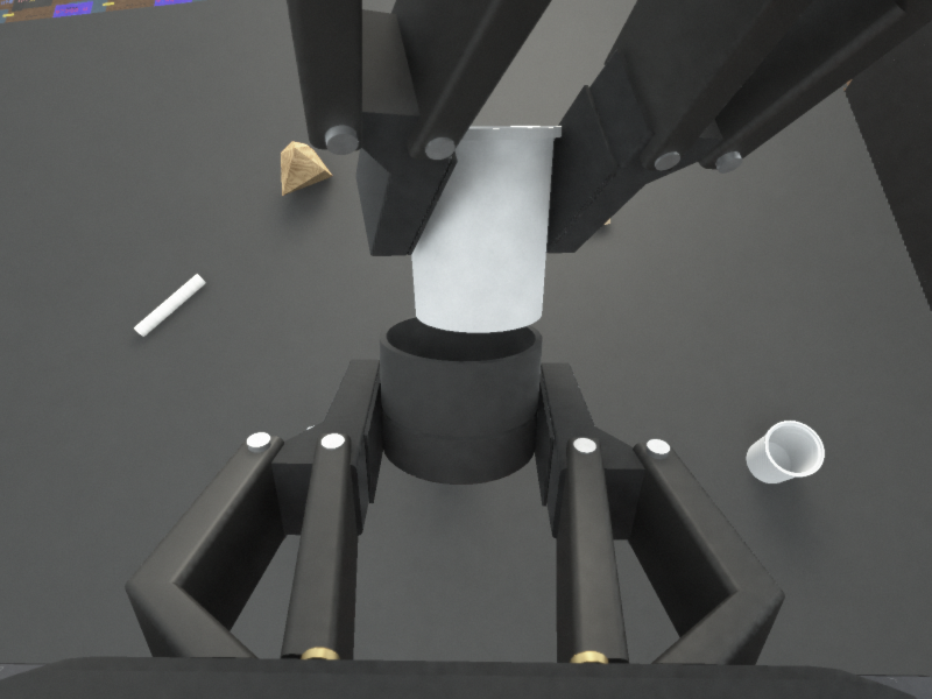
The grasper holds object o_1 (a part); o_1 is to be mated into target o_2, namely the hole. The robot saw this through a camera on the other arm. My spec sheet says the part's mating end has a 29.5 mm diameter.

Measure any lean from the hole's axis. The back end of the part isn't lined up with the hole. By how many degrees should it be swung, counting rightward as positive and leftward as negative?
+2°

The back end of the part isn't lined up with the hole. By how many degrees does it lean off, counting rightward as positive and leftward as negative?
-2°

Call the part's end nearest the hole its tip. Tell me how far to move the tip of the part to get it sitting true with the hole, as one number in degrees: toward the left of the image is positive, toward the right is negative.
2°

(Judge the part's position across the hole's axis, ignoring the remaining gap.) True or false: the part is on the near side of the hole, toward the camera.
True

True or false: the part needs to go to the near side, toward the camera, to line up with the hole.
False

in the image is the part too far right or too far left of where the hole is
too far right
